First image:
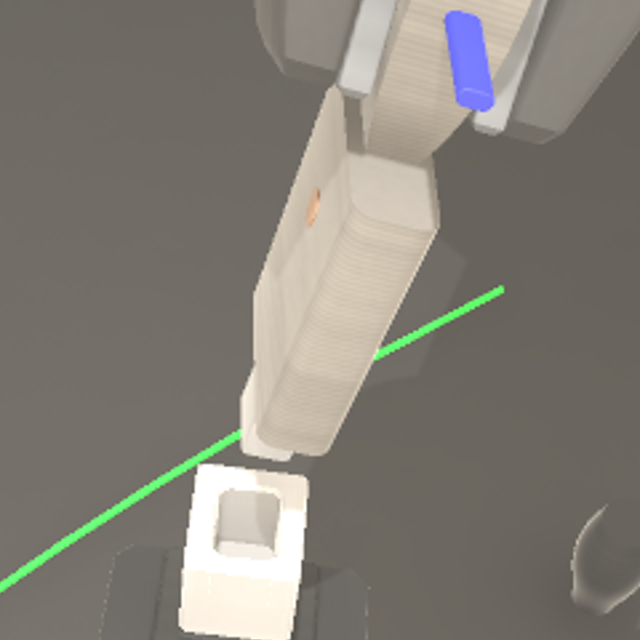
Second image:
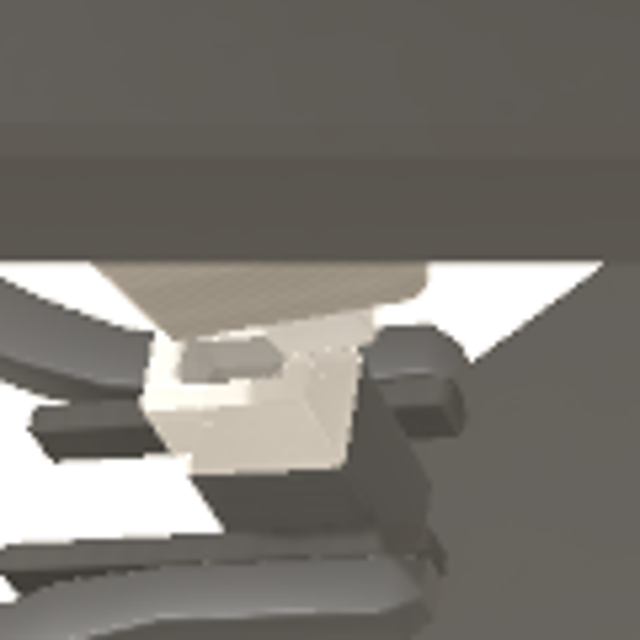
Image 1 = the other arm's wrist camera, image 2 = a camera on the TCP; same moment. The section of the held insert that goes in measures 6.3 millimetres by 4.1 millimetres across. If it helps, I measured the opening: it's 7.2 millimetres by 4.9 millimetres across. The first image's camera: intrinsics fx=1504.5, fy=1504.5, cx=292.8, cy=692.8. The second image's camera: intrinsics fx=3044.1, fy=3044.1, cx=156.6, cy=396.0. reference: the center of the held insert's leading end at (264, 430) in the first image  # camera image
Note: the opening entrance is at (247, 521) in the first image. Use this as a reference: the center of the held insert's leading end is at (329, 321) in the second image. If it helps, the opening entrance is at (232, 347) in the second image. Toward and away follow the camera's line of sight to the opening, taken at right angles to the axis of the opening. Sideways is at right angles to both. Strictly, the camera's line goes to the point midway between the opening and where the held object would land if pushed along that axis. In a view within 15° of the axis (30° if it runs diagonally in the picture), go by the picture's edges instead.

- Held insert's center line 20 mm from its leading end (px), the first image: (347, 233)
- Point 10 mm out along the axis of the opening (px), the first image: (258, 429)
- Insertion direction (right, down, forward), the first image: [-0.10, 0.58, 0.81]
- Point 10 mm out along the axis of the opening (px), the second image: (175, 255)
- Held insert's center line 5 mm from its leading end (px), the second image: (301, 289)
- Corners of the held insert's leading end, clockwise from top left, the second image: (280, 300), (377, 283), (378, 343), (281, 359)
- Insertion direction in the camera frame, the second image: [0.36, 0.55, 0.75]
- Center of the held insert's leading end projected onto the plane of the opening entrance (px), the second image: (342, 345)
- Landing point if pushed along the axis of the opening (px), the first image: (261, 453)

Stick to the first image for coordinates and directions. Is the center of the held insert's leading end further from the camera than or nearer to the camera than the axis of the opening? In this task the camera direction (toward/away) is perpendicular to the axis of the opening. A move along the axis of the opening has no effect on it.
Further

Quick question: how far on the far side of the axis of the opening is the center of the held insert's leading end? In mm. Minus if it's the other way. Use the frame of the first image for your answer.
+7.5
